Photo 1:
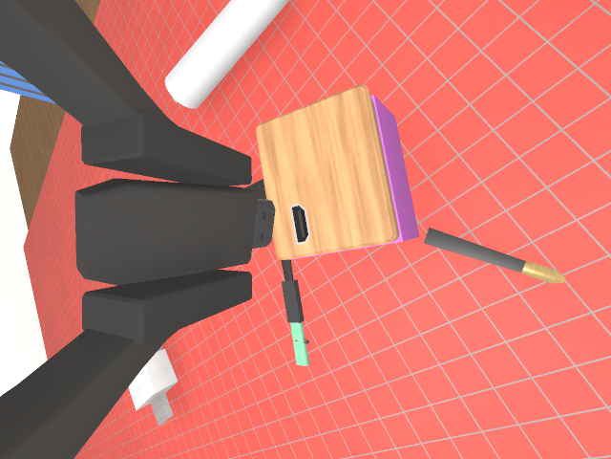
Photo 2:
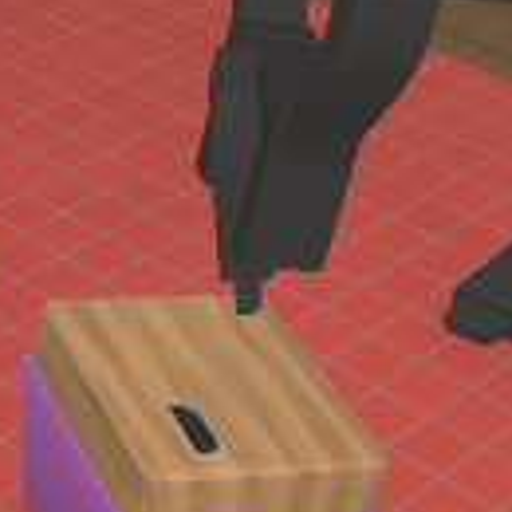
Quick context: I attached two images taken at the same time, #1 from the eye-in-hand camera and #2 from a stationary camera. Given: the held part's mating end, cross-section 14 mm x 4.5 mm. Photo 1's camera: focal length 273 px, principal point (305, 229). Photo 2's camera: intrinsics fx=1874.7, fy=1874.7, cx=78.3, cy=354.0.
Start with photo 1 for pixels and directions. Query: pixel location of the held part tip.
(269, 223)
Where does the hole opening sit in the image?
(300, 223)
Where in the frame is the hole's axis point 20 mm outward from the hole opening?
(276, 222)
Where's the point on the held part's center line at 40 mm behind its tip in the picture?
(109, 233)
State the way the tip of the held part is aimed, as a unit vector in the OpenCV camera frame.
[0.65, -0.06, 0.76]
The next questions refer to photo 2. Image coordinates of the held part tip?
(249, 292)
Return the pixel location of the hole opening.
(195, 428)
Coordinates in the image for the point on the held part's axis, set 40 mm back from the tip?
(236, 92)
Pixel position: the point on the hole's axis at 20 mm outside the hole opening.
(220, 336)
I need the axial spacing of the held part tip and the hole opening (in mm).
29.9 mm
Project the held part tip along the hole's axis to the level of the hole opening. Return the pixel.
(211, 431)
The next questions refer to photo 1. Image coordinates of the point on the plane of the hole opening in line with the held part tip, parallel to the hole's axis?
(307, 224)
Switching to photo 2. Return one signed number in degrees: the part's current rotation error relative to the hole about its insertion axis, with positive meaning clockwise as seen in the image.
24
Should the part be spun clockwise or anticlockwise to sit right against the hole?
anticlockwise
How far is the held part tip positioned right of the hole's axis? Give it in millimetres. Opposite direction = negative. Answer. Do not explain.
2.9
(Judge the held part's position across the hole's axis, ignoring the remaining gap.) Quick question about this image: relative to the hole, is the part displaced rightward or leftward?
It's displaced rightward.
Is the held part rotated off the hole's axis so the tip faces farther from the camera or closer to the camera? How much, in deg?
farther, 9°
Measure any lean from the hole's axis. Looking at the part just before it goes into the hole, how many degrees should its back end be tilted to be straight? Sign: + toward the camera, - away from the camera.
-9°
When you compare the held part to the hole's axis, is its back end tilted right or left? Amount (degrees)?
left, 15°
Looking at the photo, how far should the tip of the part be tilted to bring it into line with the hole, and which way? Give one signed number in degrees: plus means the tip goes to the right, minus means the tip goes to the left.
-15°
